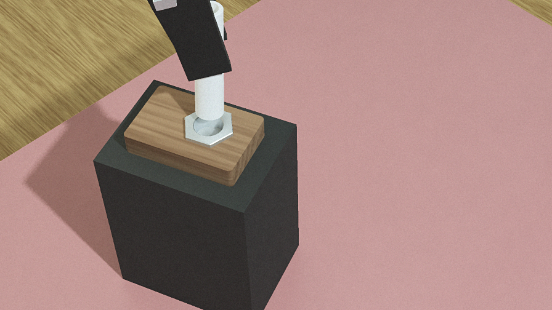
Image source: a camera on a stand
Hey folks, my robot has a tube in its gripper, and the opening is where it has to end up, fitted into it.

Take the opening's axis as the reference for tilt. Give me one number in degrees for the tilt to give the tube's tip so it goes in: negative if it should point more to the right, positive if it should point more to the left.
-4°
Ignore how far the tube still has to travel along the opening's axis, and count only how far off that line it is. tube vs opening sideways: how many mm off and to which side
1 mm, right
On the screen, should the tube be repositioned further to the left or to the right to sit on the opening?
It should be repositioned further to the left.
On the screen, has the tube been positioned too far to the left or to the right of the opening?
It has been positioned too far to the right.
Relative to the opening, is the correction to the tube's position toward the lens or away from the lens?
Toward the lens
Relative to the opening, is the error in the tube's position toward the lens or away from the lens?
Away from the lens
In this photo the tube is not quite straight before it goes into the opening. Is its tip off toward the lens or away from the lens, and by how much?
Toward the lens, 7°
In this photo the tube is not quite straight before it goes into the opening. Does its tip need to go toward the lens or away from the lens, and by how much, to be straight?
Away from the lens, 7°
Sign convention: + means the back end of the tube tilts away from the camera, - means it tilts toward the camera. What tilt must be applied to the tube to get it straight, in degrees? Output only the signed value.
-7
